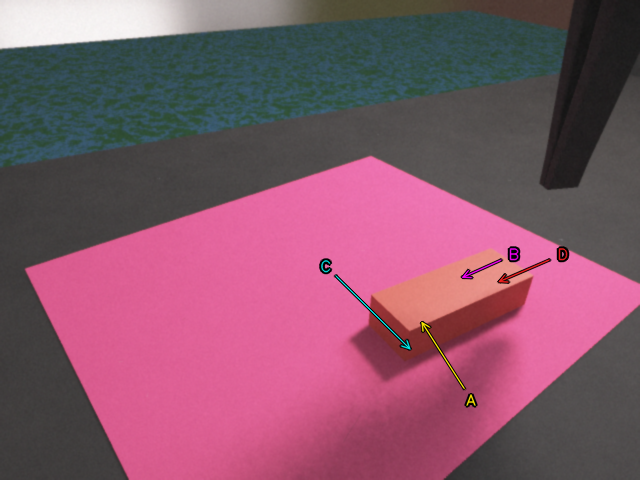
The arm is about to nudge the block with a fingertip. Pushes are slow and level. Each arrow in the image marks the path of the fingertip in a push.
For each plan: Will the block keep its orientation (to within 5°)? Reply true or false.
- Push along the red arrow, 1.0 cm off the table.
true
